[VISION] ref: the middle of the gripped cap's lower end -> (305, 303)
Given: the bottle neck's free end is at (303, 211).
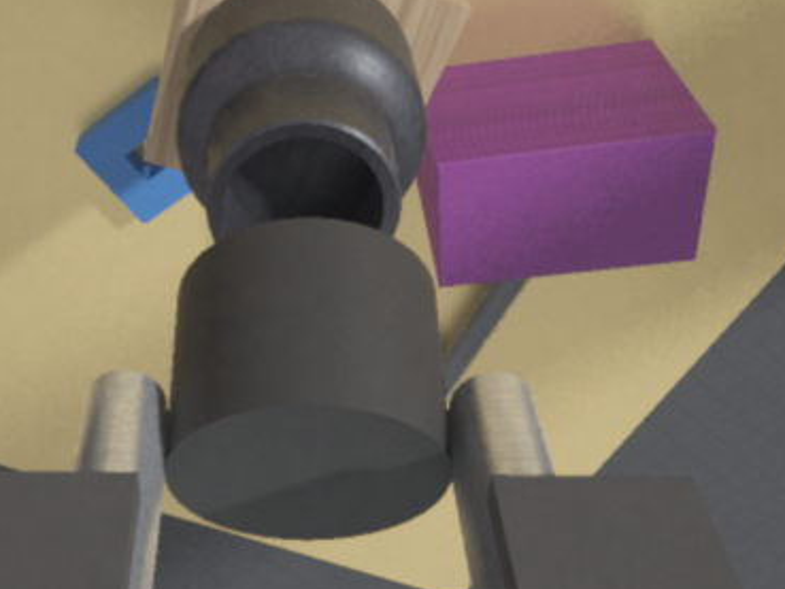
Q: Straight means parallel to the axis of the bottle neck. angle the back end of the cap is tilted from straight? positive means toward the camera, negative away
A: -16.9°

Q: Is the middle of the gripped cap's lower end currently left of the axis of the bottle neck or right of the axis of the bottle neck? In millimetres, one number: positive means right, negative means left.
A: 0

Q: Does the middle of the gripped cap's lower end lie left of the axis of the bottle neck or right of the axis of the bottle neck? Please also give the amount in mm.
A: 0 mm

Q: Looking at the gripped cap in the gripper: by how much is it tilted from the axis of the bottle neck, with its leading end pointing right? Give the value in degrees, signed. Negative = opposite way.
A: 1.4

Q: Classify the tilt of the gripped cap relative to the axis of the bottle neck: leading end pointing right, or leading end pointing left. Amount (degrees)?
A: right, 1.4 degrees

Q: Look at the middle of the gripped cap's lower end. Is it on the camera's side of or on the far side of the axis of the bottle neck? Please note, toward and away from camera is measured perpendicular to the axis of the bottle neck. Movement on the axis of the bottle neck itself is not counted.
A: far side
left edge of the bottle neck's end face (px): (209, 216)
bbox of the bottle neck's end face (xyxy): [209, 123, 398, 289]
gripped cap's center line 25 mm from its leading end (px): (307, 476)
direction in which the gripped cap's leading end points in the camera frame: [0.03, -0.84, 0.54]
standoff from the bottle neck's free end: 21 mm
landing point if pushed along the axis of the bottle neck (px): (302, 218)
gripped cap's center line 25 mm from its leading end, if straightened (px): (310, 436)
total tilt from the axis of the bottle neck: 16.9 degrees
